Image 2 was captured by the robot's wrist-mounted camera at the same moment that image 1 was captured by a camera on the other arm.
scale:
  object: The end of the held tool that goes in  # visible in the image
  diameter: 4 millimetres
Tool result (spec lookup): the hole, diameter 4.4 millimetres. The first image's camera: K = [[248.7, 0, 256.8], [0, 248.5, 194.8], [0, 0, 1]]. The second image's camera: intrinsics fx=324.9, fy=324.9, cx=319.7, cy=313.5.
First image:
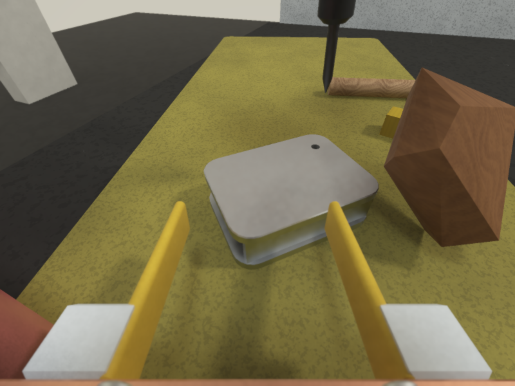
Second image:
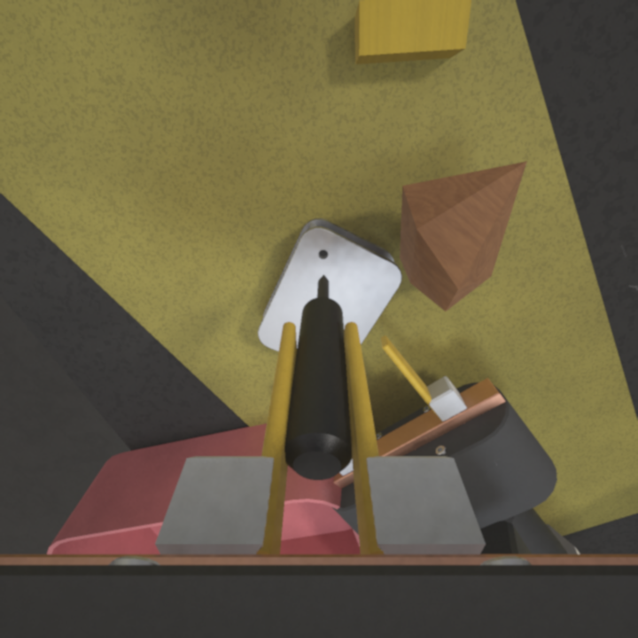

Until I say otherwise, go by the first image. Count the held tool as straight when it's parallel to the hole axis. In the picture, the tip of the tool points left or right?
right
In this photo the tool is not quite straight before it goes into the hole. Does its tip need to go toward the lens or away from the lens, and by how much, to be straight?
Toward the lens, 3°
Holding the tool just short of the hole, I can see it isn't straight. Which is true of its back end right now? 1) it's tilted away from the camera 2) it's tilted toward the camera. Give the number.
2
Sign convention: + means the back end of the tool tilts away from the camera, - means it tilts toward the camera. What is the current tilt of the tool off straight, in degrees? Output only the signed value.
-3
